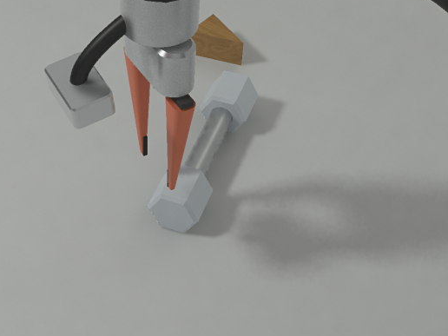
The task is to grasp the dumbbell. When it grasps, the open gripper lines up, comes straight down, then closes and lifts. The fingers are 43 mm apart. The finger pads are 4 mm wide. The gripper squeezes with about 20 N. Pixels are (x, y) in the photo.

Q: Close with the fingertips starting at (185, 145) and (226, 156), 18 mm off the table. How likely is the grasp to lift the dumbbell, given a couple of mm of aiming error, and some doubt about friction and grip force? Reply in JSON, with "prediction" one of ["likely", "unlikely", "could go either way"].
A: {"prediction": "likely"}
